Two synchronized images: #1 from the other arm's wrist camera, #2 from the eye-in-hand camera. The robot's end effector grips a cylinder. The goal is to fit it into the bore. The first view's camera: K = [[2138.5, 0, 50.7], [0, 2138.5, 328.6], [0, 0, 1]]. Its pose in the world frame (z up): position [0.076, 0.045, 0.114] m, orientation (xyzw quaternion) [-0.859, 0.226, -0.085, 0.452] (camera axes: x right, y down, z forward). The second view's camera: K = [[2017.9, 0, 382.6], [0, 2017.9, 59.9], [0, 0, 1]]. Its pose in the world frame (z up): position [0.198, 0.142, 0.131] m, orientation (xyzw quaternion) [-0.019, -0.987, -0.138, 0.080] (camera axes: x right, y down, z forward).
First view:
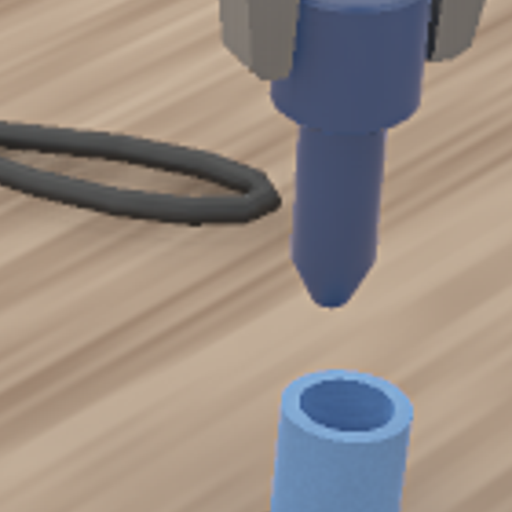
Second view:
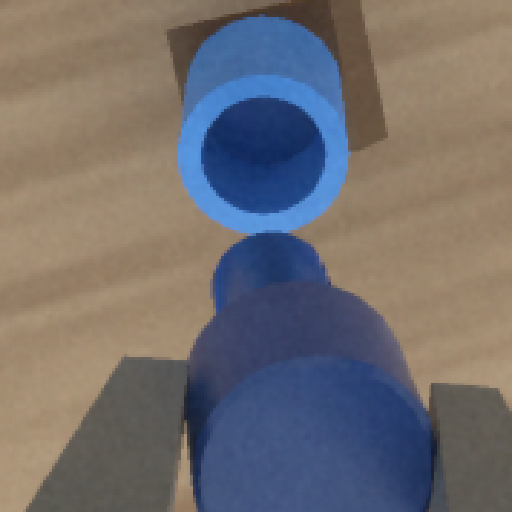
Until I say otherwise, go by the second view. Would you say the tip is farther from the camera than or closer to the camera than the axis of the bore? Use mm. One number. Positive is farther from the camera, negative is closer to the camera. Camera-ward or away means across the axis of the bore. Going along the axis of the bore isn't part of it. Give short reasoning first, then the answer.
The second view: tip at x=264, y=264, bore at x=263, y=155
The first view: tip at x=330, y=296, bore at x=347, y=405
Let g be the gap along the axis, d the offset away from the second view's camera, and s the offset to the right in the second view
s ≈ 0.1 mm
In the second view it looks 8.6 mm out along the axis: 0.34 g + 0.94 d = 8.6
In the first view it looks 11.4 mm out along the axis: 0.84 g + 0.44 d - 0.32 s = 11.4
Solving: g = 10.9 mm, d = 5.2 mm
=> 5.2
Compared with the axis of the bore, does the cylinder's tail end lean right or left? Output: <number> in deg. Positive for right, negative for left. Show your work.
Tip at x=264, y=264
30 mm back along its center line: x=302, y=417
If it were straight, that would be at x=264, y=444
The difference has a component of 38.3 px right
At about 15.49 px/mm, that's 38.3 / 15.49 = 2.5 mm
Its tail end leans asin(2.5 / 30) = 5° that way, so its tip points left
=> 5
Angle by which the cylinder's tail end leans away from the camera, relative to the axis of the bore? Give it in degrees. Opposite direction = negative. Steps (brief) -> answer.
Tip at x=264, y=264
30 mm back along its center line: x=302, y=417
If it were straight, that would be at x=264, y=444
The difference has a component of 25.9 px closer to the camera
At about 13.96 px/mm, that's 25.9 / 13.96 = 1.9 mm
Its tail end leans asin(1.9 / 30) = 4° that way, so its tip points farther from the camera
=> -4
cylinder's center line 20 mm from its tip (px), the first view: x=342, y=136
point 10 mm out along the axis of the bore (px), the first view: x=356, y=326
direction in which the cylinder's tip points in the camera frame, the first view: [0.02, 0.80, 0.60]
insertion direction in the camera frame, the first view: [-0.03, 0.85, 0.52]
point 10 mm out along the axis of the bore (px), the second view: x=263, y=198
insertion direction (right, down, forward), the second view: [-0.06, -0.29, 0.95]
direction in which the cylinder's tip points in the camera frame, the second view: [-0.14, -0.23, 0.96]
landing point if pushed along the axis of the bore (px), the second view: x=264, y=214
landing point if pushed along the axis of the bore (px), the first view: x=320, y=381
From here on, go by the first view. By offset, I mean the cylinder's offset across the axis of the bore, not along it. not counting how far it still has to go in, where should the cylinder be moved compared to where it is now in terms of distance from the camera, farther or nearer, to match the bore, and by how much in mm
nearer, 4.2 mm
